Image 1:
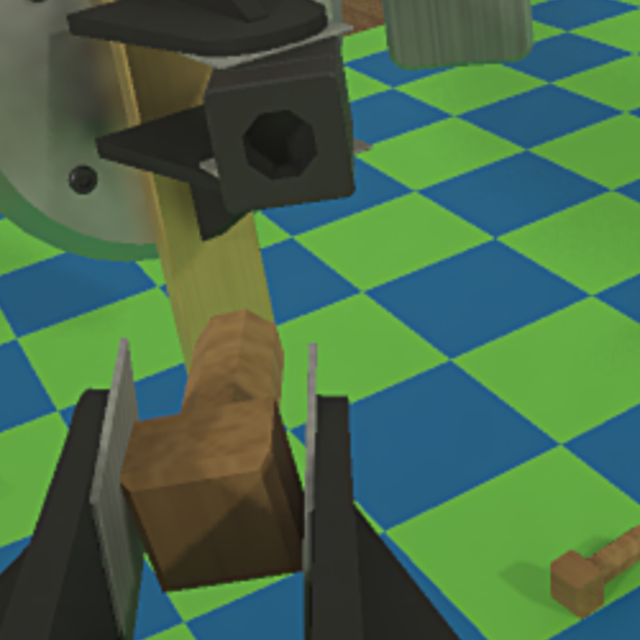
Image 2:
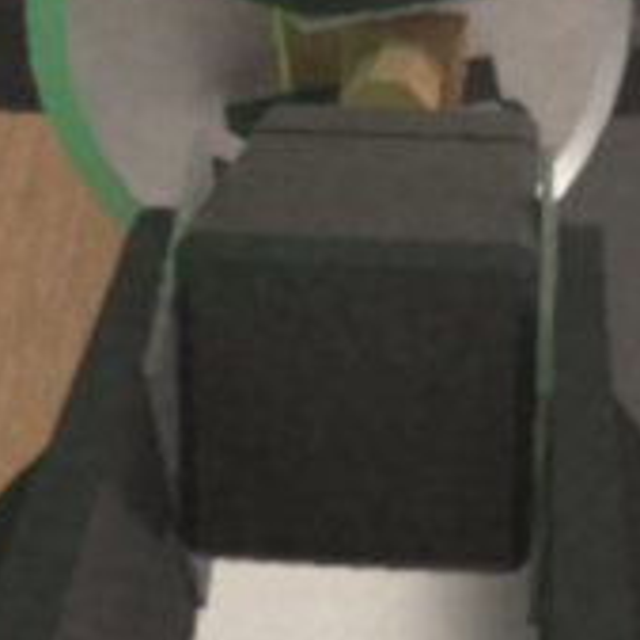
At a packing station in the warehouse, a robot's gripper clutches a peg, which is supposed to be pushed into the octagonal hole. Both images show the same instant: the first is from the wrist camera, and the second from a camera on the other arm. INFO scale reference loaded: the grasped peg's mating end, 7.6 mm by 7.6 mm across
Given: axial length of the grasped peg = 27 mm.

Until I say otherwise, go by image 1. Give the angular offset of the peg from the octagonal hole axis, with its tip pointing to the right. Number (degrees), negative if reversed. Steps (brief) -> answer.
Tip at [240, 347]
20 mm back along its center line: [221, 474]
If it were straight, that would be at [221, 474]
The difference has a component of 0.0 px to the left
At about 12.91 px/mm, that's 0.0 / 12.91 = 0.0 mm
Its tail end leans asin(0.0 / 20) = 0° that way
Final answer: 0
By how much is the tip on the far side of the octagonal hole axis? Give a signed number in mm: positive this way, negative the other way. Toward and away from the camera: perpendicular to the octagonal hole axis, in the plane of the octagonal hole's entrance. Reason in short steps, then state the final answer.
Image 1: tip at [240, 347], octagonal hole at [279, 145]
Image 2: tip at [384, 123], octagonal hole at [399, 239]
Let g be the gap along the axis, d the offset away from image 1's camera, and s the offset to the right in image 1
s ≈ -1.1 mm
In image 1 it looks 19.0 mm out along the axis: 0.34 g + 0.94 d + 0.01 s = 19.0
In image 2 it looks 9.2 mm out along the axis: 0.3 g - 0.49 d + 0.82 s = 9.2
Solving: g = 41.9 mm, d = 5.1 mm
Final answer: 5.1
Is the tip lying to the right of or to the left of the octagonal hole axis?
left
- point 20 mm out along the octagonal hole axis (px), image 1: [271, 207]
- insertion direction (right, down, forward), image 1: [0.02, -0.38, 0.92]
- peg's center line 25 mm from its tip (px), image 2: [405, 67]
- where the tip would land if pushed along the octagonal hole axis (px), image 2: [326, 276]
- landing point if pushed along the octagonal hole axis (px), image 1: [265, 181]
